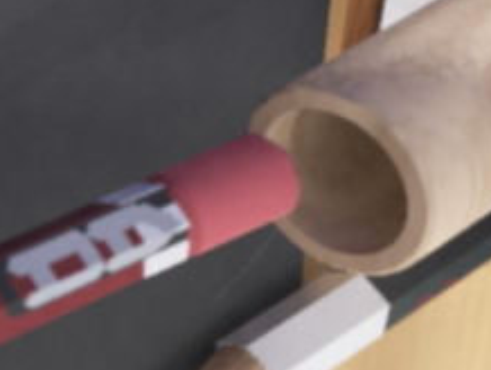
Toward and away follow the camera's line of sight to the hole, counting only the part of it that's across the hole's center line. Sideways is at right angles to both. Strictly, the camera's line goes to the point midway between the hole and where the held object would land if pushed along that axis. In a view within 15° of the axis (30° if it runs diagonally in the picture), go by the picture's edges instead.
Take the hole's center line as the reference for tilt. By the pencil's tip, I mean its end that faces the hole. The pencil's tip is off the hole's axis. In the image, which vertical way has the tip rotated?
Down
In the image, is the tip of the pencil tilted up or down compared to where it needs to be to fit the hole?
down
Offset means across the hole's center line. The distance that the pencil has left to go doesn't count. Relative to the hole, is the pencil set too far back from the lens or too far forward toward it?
Too far back from the lens, 2.1 mm.
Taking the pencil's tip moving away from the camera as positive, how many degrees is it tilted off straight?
-7°
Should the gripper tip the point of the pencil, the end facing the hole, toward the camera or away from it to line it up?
Away from it
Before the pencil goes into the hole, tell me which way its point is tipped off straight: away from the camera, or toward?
Toward
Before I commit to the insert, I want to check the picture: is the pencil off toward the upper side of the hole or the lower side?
It's off toward the upper side in the picture.
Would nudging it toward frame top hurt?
Yes
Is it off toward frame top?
Yes
